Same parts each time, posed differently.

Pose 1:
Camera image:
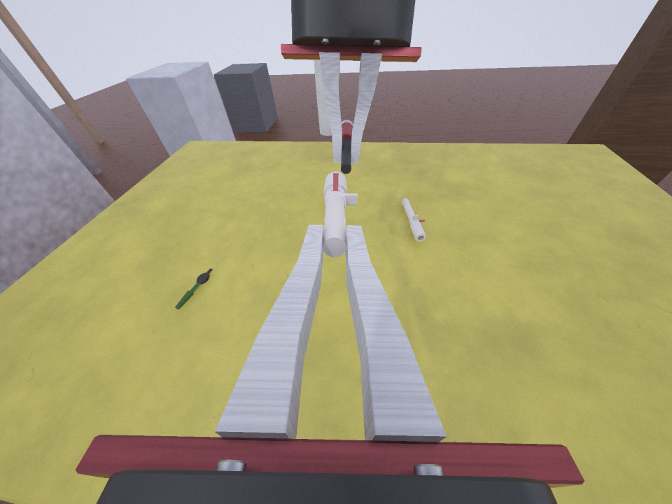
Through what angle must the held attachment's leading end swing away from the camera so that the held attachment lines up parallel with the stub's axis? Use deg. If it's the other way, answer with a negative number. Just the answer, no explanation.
-10
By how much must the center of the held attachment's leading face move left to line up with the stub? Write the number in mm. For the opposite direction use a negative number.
-7
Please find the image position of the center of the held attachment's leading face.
[335, 181]
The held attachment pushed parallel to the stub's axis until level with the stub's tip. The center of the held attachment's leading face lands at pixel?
[336, 174]

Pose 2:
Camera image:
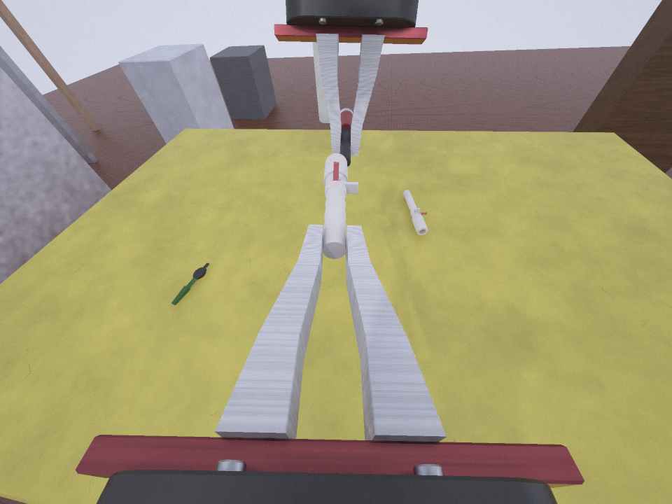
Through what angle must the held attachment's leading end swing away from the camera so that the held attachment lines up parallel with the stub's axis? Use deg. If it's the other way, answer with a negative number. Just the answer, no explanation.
-3
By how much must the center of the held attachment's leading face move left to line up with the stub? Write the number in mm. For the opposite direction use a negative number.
-6
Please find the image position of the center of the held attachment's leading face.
[336, 164]
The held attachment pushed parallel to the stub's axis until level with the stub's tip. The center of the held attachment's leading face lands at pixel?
[336, 161]

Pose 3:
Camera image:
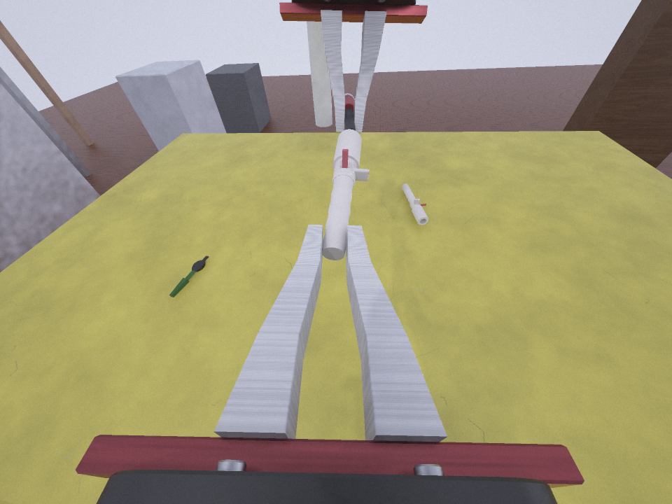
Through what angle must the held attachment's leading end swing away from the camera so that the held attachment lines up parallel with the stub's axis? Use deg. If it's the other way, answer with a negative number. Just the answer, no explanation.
11
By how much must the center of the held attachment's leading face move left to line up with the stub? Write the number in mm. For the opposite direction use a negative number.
-1
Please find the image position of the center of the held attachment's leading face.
[349, 140]
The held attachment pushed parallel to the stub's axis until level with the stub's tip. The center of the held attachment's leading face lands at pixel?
[348, 129]

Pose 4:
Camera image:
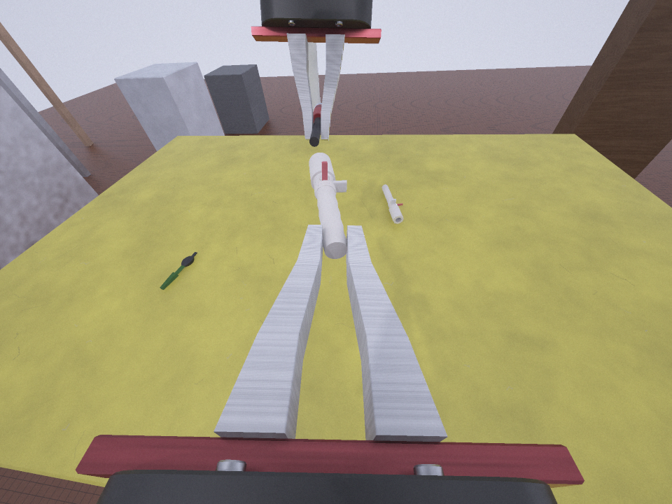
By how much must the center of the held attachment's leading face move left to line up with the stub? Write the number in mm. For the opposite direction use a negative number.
6
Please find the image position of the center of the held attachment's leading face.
[319, 163]
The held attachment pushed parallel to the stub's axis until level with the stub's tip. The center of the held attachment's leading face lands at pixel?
[322, 142]

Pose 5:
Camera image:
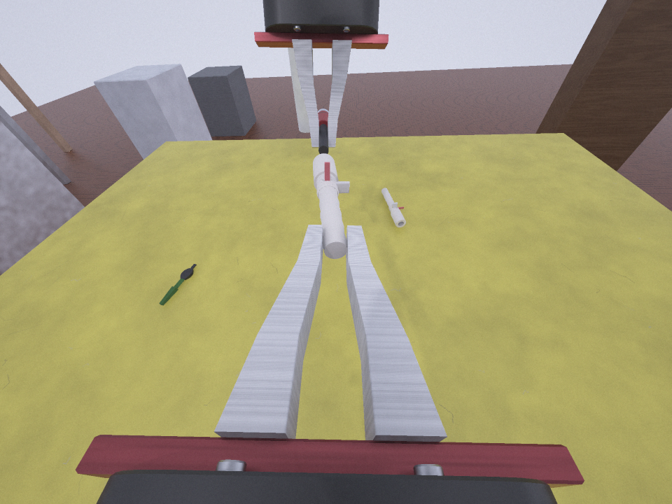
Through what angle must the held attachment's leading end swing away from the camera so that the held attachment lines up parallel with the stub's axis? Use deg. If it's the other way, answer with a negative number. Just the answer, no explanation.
0
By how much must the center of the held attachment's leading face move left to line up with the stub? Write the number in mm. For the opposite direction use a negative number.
0
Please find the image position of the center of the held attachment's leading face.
[323, 164]
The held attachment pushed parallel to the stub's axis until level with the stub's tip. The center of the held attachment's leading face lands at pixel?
[323, 148]

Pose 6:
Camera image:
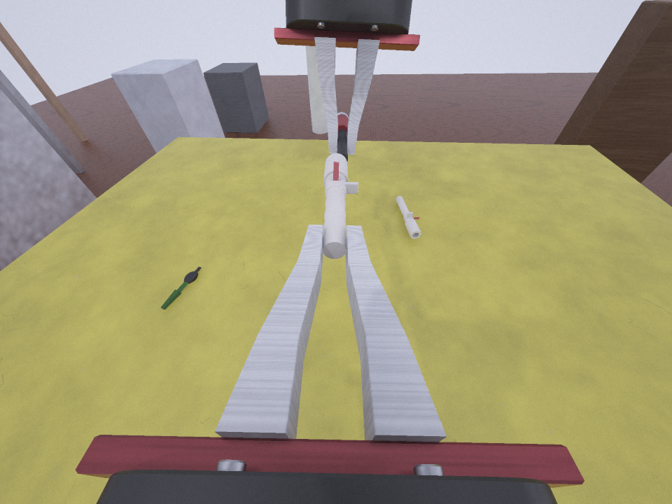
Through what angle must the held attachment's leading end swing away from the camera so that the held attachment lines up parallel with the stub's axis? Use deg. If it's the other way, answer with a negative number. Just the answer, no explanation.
0
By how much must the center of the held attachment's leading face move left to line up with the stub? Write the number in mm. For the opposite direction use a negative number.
-4
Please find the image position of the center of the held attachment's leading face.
[336, 164]
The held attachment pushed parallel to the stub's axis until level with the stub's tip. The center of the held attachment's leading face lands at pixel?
[336, 158]

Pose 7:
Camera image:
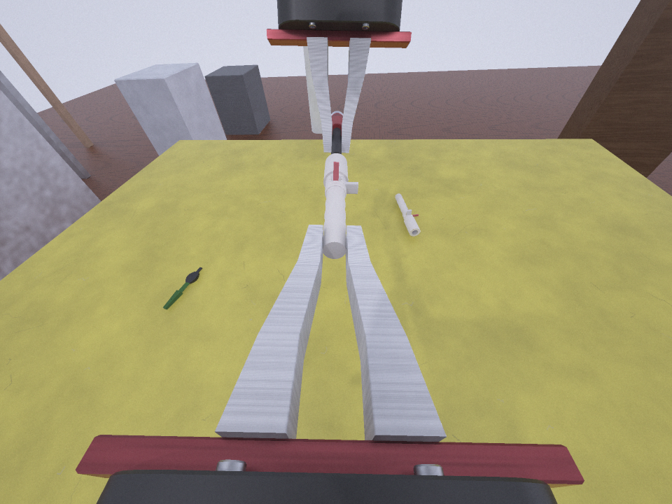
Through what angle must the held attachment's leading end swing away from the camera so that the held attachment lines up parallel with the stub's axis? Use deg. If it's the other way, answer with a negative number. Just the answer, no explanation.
0
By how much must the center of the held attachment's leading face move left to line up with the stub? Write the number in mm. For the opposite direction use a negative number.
0
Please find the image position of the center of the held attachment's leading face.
[336, 164]
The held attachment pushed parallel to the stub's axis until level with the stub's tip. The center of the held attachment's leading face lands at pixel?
[336, 157]

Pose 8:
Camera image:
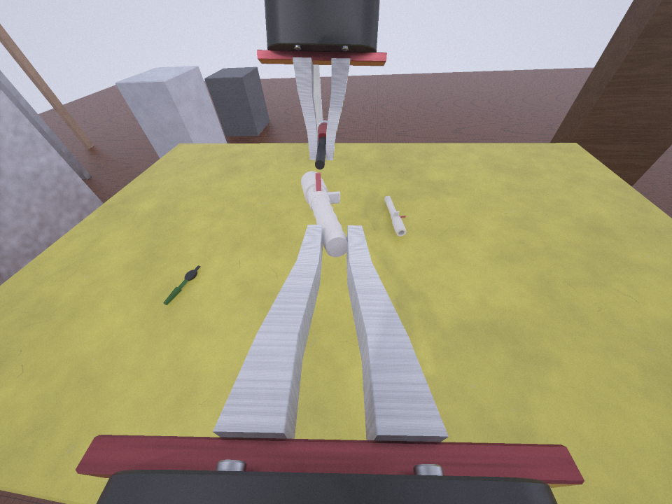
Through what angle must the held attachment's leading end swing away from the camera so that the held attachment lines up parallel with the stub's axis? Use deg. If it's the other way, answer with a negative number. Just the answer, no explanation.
-11
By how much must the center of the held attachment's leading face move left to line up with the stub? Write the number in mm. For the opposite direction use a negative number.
-4
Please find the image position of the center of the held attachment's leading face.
[311, 181]
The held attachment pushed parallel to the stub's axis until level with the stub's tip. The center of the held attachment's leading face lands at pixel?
[314, 164]
